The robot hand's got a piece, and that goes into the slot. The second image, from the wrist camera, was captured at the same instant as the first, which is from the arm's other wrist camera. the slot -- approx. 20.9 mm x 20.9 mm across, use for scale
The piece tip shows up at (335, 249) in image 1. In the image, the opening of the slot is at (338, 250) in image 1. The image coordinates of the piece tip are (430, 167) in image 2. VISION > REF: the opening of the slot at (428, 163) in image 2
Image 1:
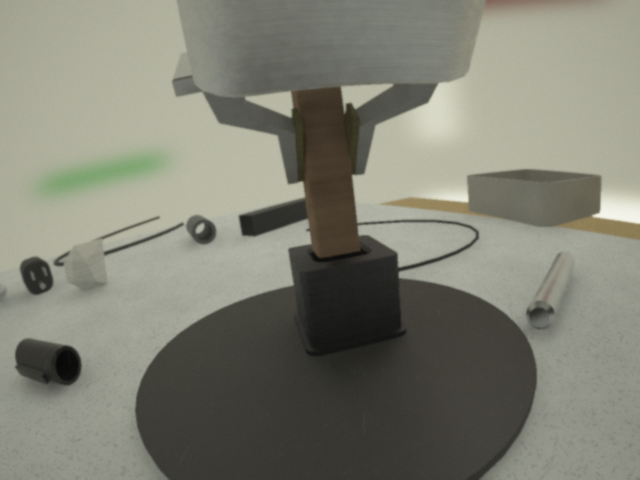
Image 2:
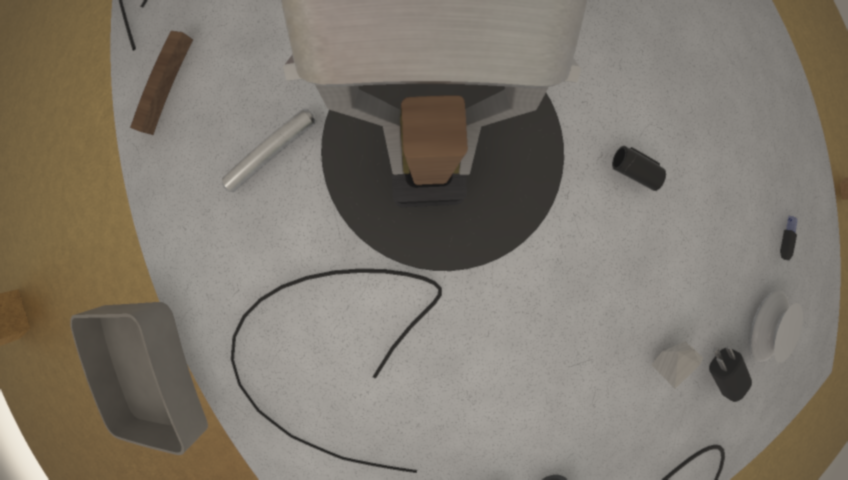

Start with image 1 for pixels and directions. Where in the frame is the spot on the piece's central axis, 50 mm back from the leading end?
(319, 123)

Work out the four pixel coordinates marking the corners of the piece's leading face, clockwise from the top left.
(311, 248), (349, 241), (361, 251), (319, 258)

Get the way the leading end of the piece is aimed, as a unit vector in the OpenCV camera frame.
[0.13, 0.96, 0.26]

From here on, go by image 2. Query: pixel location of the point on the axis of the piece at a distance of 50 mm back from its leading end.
(432, 148)

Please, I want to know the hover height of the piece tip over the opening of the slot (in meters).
0.0002 m

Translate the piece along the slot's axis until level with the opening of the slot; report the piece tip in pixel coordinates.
(430, 167)

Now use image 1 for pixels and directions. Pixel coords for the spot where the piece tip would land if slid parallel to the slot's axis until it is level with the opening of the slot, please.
(335, 250)

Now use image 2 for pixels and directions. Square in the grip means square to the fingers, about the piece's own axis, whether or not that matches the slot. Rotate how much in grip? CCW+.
-3°

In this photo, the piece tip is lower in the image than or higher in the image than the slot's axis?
Lower

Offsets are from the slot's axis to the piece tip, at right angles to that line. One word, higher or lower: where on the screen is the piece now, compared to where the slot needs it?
lower

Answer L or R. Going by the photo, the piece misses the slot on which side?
R

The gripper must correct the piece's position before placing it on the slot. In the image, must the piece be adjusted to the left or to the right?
To the left
